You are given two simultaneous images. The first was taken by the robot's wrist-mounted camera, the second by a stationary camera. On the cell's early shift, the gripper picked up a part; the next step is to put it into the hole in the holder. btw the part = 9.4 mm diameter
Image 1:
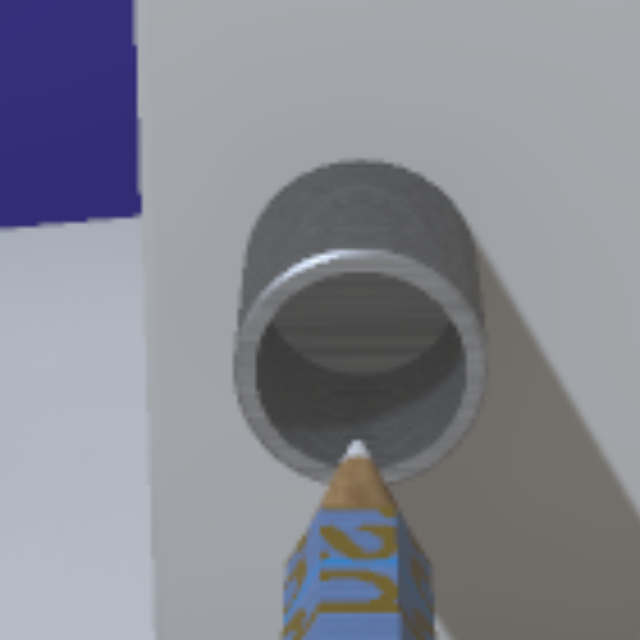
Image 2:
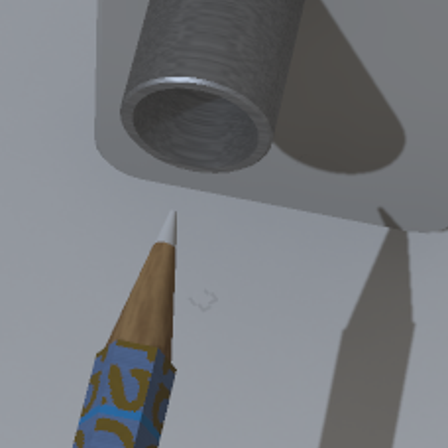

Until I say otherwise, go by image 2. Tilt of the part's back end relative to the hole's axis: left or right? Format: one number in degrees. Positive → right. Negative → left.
0

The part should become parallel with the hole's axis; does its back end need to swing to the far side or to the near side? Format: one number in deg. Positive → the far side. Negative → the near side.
0

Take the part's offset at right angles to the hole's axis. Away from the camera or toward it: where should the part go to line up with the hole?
Toward it

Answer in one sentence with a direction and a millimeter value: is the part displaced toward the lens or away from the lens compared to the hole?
It is displaced 1.4 mm away from the lens.
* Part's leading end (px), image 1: (357, 446)
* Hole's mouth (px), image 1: (361, 372)
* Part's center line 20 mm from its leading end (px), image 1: (358, 559)
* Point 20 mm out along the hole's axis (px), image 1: (361, 473)
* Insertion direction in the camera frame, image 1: [0.00, -0.43, 0.90]
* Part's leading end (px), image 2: (173, 212)
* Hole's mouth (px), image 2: (195, 128)
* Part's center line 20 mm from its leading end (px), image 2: (137, 356)
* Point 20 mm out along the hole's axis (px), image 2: (160, 266)
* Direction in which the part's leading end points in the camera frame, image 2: [0.22, -0.85, 0.47]
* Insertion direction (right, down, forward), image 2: [0.23, -0.85, 0.47]
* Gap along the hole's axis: 11.4 mm
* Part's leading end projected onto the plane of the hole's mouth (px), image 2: (192, 134)
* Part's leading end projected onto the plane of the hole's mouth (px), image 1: (357, 390)
